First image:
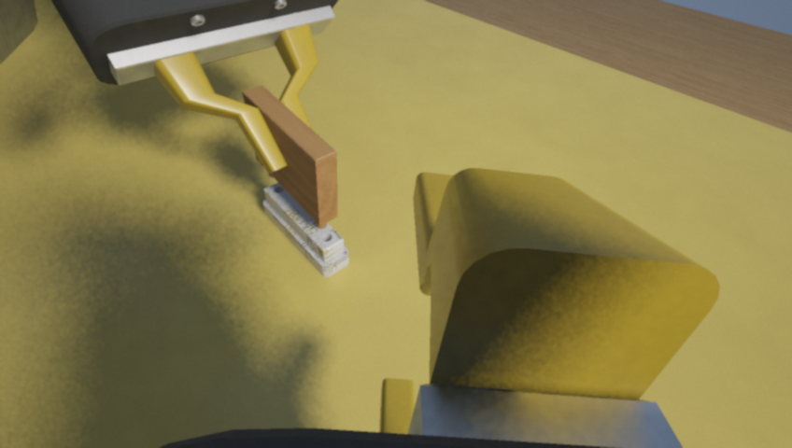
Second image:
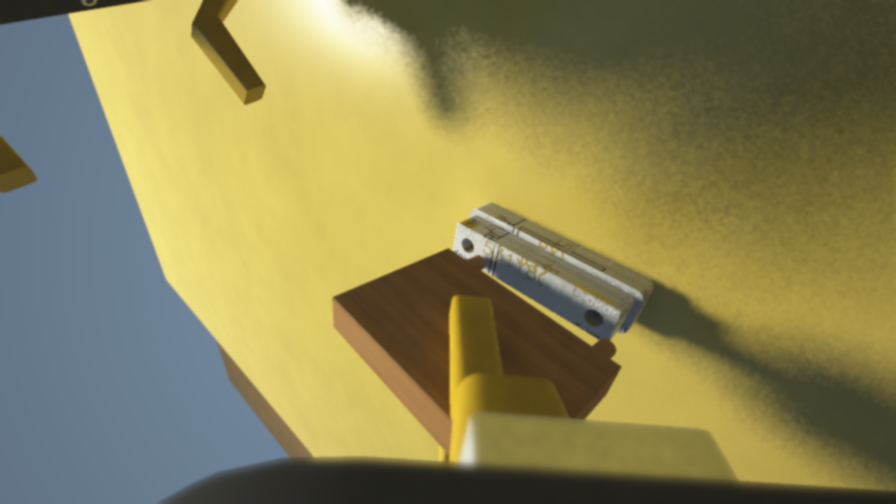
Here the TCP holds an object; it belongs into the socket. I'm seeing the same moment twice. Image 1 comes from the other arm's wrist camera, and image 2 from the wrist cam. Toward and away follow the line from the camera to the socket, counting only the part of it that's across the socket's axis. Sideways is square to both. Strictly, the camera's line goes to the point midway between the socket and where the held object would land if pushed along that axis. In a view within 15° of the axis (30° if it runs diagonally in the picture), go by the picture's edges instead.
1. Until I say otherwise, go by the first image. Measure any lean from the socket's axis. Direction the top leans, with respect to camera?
Toward the camera.
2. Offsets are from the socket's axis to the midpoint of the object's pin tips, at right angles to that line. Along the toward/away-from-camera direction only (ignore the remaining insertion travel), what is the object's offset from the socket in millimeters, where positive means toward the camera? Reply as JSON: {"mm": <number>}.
{"mm": -7.0}
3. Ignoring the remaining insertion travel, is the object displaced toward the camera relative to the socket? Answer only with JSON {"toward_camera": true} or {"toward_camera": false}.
{"toward_camera": false}
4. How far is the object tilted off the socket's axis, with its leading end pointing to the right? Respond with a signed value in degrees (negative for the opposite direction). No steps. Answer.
-2
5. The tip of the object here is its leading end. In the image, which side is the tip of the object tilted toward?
Left
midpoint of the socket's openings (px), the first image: (301, 212)
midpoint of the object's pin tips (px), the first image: (296, 199)
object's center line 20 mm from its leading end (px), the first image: (293, 170)
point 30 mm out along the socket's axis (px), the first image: (293, 165)
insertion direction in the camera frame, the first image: [-0.06, 0.69, 0.72]
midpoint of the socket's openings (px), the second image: (524, 278)
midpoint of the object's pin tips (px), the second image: (537, 299)
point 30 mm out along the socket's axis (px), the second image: (460, 325)
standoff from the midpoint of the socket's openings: 3.0 mm
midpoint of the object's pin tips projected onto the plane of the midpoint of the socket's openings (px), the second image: (542, 294)
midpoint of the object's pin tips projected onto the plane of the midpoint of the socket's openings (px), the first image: (297, 203)
